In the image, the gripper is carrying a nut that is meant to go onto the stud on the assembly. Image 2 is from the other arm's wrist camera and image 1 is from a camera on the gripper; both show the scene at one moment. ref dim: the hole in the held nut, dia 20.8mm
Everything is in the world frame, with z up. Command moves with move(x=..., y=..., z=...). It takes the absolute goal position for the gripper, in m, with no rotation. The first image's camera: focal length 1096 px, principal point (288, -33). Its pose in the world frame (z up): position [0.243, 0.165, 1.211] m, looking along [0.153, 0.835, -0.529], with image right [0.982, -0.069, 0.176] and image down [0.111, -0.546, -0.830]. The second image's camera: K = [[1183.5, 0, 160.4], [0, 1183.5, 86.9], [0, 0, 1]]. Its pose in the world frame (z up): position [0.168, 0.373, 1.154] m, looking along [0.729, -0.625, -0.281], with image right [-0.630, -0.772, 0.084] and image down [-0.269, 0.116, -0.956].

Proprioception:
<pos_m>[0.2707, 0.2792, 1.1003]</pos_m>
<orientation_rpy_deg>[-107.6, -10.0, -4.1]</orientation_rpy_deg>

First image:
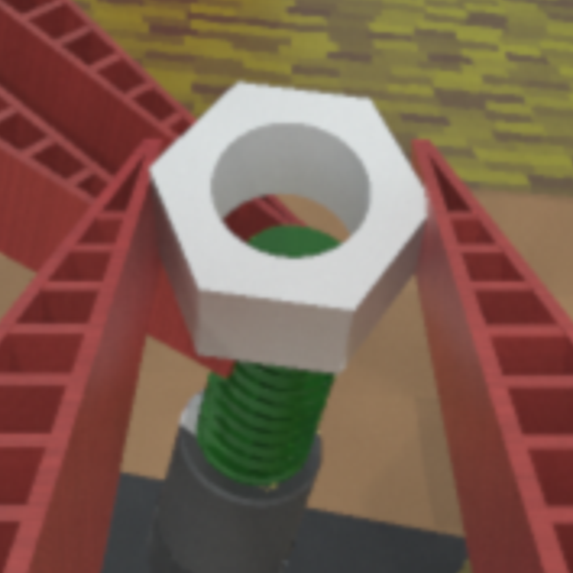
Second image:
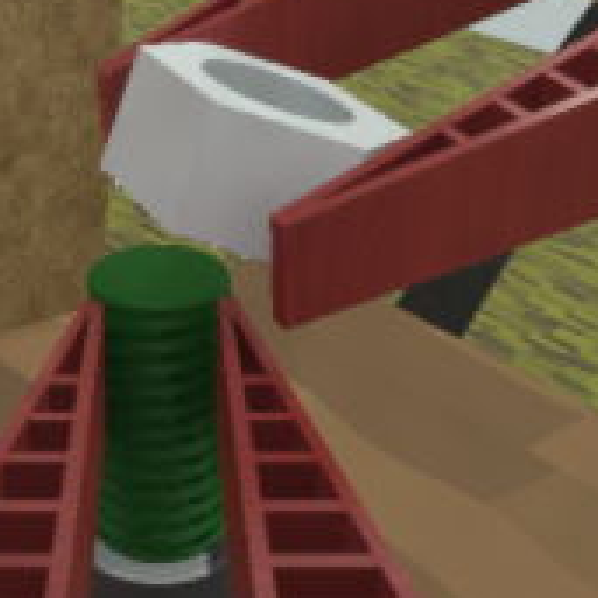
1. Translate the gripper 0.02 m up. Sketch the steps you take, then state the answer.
Now at [0.2707, 0.2792, 1.1003]
Move by [0.0000, 0.0000, 0.0200]
x: 0.2707 + 0.0000 = 0.2707
y: 0.2792 + 0.0000 = 0.2792
z: 1.1003 + 0.0200 = 1.1203
=> move(x=0.2707, y=0.2792, z=1.1203)
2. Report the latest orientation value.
[-107.6, -10.0, -4.1]
